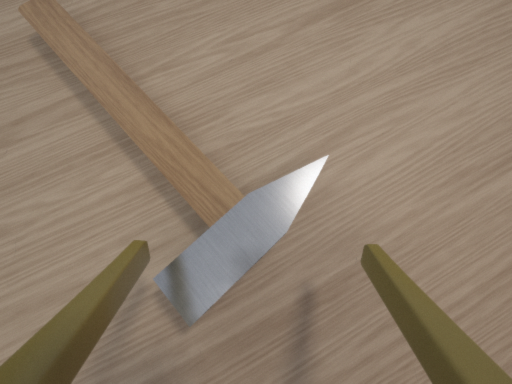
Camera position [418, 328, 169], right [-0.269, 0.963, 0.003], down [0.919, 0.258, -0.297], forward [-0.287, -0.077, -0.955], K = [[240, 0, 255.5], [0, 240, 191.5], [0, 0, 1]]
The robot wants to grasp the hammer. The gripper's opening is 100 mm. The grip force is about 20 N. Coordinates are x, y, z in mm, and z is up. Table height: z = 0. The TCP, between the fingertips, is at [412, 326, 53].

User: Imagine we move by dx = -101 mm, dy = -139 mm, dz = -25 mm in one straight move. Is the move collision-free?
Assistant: Yes

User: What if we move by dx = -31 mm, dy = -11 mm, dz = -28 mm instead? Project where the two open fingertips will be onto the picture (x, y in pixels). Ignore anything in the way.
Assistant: [171, 198] and [332, 200]

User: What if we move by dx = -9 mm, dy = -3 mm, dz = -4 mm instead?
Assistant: [154, 231] and [355, 235]

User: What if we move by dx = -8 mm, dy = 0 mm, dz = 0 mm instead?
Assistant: [155, 232] and [364, 236]

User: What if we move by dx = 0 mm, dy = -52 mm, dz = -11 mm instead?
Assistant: [65, 223] and [254, 227]

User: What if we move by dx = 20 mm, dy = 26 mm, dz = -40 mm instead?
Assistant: [204, 300] and [372, 303]

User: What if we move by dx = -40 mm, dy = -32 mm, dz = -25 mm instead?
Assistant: [143, 175] and [302, 178]
